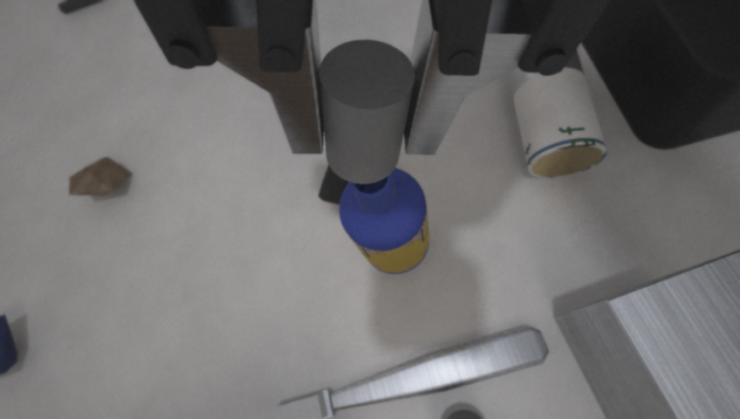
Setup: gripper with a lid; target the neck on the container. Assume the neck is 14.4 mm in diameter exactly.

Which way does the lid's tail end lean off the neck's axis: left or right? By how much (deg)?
Right, 14°

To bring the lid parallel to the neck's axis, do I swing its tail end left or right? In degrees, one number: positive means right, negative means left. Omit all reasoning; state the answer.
-14

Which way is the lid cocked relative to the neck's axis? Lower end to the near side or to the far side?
Near side

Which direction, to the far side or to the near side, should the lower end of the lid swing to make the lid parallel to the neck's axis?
Far side

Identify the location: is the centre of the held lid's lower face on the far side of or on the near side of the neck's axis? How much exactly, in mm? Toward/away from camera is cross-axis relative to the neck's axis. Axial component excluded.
Near side, 5 mm

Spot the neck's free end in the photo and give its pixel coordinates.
(370, 177)

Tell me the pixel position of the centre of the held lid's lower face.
(362, 153)

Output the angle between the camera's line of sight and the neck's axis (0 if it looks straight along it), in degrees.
27°

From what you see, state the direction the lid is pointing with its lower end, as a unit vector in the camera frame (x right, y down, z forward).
[-0.05, 0.46, 0.89]

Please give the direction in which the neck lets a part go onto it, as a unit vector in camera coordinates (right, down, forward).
[0.17, 0.35, 0.92]

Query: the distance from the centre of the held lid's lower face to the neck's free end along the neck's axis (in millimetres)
25 mm

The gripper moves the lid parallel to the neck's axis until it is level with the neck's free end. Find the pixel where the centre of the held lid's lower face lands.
(376, 189)

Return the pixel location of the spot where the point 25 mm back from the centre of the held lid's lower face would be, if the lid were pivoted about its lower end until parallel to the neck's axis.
(340, 94)

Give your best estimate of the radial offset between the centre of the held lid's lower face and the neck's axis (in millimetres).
5 mm
